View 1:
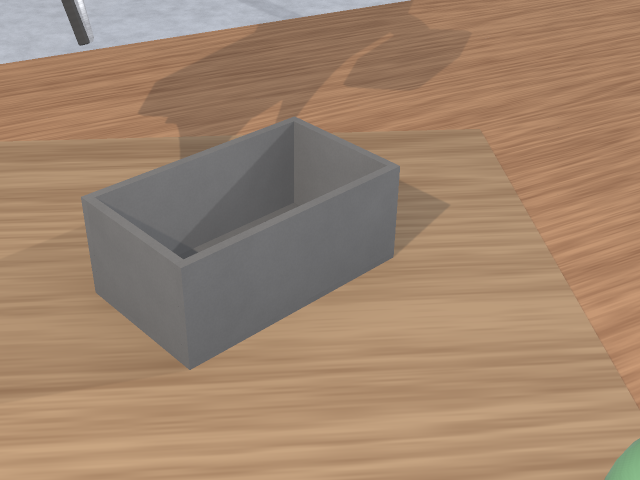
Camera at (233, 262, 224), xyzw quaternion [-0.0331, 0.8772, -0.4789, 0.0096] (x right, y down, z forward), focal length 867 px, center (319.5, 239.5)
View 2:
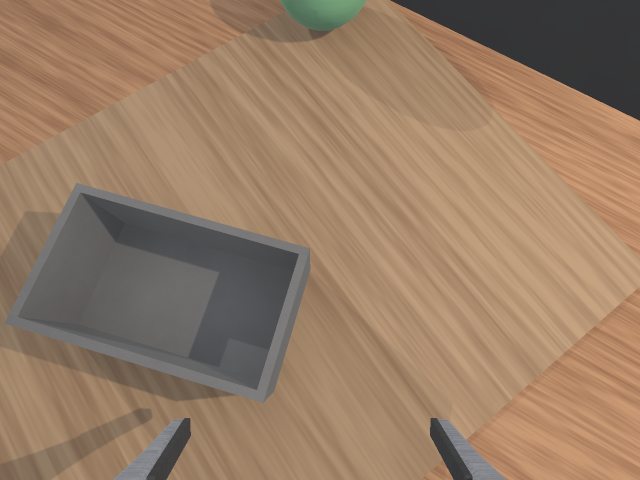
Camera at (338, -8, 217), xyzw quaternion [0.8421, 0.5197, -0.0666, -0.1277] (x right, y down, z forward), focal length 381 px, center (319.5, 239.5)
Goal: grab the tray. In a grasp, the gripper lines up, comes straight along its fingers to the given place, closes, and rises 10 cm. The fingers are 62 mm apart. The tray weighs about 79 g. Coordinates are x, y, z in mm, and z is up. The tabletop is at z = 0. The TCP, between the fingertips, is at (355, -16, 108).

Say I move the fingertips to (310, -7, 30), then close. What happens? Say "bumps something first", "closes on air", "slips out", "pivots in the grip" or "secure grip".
secure grip

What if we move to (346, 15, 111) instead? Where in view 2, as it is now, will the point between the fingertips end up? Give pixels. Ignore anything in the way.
(400, 338)
